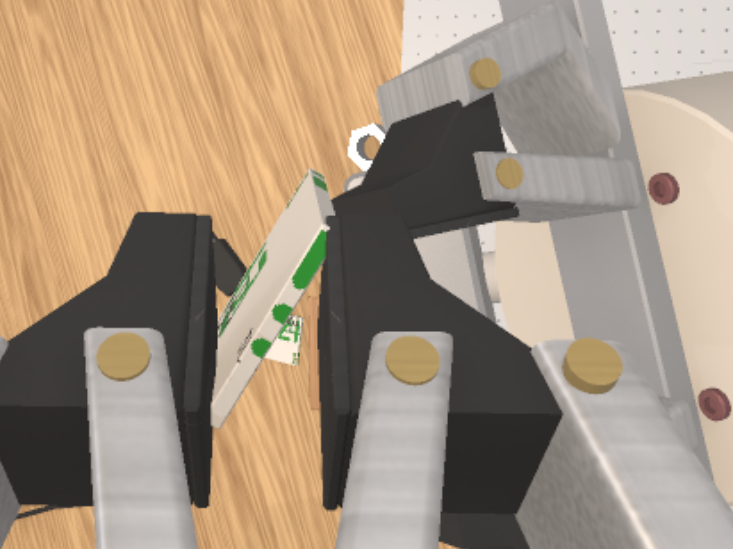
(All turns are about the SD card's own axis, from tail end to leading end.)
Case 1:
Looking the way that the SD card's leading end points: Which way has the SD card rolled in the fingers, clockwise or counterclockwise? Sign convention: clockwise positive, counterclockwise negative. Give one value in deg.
30
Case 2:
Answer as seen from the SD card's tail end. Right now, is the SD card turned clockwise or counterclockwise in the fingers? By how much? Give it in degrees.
clockwise, 30°
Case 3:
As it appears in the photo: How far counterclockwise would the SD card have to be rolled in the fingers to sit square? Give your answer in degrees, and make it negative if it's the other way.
30
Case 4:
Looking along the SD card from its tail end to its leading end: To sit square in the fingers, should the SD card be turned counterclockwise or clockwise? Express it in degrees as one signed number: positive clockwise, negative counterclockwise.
-30
